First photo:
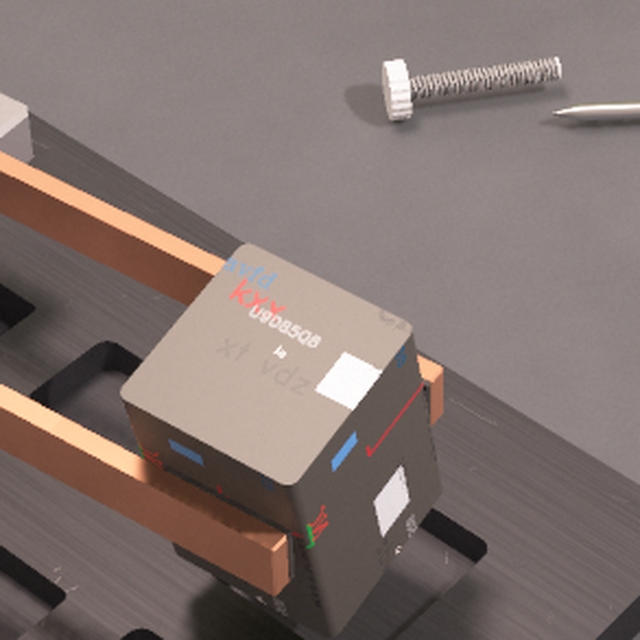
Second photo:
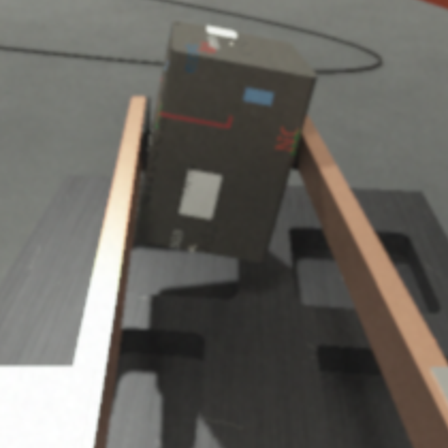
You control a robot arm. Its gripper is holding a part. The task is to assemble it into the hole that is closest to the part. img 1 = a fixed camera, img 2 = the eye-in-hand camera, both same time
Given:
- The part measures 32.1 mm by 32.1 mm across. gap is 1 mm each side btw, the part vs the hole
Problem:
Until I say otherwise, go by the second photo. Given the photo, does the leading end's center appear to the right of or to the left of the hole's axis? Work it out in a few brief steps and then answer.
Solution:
Leading end at [197, 217], hole at [175, 254]
Gap along the axis ≈ 13.5 mm
Pushed straight in, it lands at [197, 261]
Its miss has a component of 22.0 px to the right
Scale that way ≈ 3.68 px/mm
Offset = 22.0 / 3.68 = 6.0 mm
Answer: right
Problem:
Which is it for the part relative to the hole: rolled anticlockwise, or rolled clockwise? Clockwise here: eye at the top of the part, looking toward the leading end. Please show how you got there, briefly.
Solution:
Across its leading end, its midline runs from [137, 206] to [257, 228]
Matched to the hole, that would run from [138, 203] to [258, 231]
So it's rolled about 6° anticlockwise
Answer: anticlockwise
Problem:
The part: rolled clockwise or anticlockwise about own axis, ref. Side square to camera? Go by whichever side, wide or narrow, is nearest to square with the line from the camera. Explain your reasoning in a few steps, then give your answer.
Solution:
Across its leading end, its midline runs from [137, 206] to [257, 228]
Square to the camera, that would run from [138, 202] to [258, 232]
So it's rolled about 9° anticlockwise
Answer: anticlockwise
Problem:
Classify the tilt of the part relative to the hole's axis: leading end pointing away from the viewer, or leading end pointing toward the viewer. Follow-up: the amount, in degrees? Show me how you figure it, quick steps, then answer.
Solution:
If it were straight, the part would be seen about 58° from end-on
It's seen about 61° from end-on
Its top leans 61 - 58 = 3° away from the viewer, so its leading end points toward the viewer
Answer: toward, 3°
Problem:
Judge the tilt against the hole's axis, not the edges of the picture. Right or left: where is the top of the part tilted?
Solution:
right
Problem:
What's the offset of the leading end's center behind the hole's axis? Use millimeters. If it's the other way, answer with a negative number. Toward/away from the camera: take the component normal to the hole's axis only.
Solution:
-3.1
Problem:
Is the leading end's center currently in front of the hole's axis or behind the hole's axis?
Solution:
in front
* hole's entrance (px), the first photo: [349, 557]
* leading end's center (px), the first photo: [309, 518]
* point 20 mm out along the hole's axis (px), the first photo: [346, 476]
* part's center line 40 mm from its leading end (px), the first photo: [273, 385]
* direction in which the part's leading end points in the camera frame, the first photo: [0.03, 0.63, 0.77]
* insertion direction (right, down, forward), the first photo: [-0.05, 0.77, 0.64]
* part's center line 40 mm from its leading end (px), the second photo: [231, 73]
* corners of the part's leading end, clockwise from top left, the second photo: [140, 178], [250, 198], [266, 264], [133, 240]
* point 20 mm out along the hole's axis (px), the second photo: [174, 189]
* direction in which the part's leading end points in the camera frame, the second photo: [-0.19, 0.93, 0.30]
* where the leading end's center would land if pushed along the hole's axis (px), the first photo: [312, 573]
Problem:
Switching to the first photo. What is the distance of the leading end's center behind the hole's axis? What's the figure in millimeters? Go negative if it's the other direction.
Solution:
-2.7
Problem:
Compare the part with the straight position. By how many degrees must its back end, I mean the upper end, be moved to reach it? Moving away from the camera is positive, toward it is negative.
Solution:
+10°
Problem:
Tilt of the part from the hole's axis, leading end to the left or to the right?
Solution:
right
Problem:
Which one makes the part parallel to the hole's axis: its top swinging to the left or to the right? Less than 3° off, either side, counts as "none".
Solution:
right
